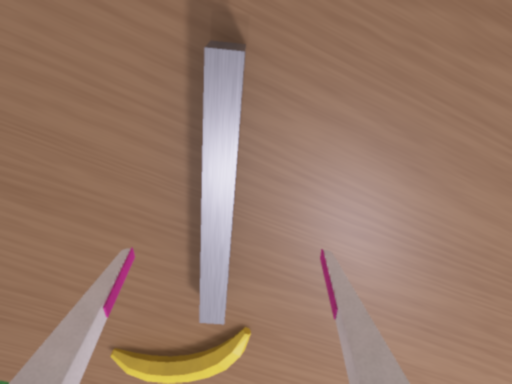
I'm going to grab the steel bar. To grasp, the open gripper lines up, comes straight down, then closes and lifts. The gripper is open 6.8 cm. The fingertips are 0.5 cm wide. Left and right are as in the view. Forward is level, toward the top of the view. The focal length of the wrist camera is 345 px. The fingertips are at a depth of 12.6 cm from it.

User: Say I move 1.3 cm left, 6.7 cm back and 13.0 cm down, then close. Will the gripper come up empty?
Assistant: No

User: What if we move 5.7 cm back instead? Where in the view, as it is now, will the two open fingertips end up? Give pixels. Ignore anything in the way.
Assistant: (157, 349) and (308, 351)

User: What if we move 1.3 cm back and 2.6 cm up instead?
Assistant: (116, 336) and (329, 338)
